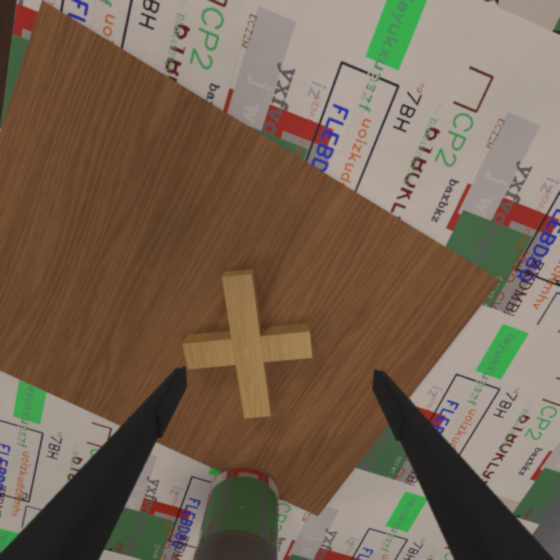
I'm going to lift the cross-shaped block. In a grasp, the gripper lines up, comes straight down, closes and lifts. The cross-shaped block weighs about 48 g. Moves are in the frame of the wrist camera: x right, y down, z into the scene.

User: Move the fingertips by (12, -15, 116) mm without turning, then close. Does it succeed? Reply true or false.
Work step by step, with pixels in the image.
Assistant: Open fingertips: (244, 312) and (345, 314)
Their height above the table: 12 mm
Way in: a finger hits the cross-shaped block at (243, 320).
Answer: false

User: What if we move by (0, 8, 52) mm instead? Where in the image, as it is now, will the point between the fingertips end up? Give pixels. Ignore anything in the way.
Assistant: (279, 364)

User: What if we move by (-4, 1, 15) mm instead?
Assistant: (271, 369)

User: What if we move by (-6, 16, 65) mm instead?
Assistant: (269, 371)

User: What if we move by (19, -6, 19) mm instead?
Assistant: (318, 353)

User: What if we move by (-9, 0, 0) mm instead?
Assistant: (258, 377)

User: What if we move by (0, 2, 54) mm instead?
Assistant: (279, 353)

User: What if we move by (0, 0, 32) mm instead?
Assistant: (279, 359)
